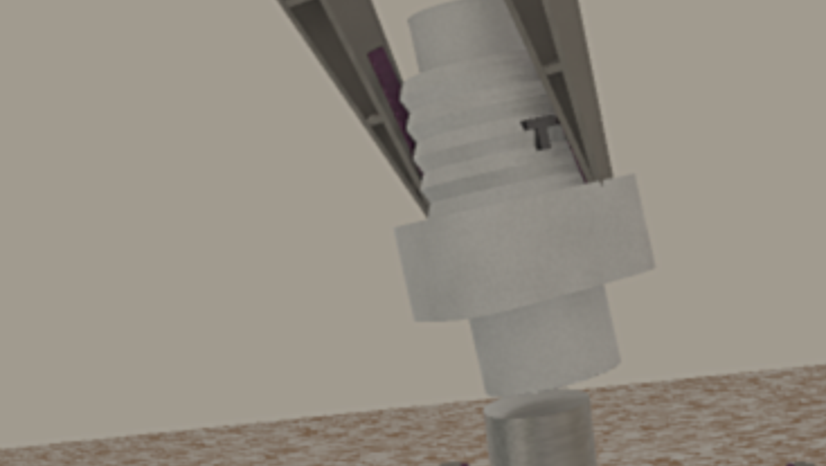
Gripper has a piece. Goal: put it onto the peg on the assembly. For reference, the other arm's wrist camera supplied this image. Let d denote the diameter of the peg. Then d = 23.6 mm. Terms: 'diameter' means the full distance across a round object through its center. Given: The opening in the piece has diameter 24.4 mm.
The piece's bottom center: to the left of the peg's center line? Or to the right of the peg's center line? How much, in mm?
4.4 mm right
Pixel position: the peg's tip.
[536, 403]
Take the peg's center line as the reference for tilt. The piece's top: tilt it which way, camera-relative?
Toward the camera.
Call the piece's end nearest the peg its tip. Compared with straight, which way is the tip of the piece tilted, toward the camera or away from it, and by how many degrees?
Toward the camera, 5°
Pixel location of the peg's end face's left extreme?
[483, 410]
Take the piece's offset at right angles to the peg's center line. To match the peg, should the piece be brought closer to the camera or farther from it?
Farther
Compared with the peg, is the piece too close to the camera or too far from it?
Too close
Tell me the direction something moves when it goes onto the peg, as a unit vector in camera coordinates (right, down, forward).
[0.10, 0.99, 0.08]
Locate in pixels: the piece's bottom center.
[554, 377]
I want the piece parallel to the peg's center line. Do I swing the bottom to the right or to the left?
Left
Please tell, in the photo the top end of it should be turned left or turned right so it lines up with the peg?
right
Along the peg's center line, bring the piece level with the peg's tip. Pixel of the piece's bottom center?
[557, 404]
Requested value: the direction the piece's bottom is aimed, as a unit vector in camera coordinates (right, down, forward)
[0.22, 0.98, 0.01]
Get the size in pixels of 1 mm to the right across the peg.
4.6
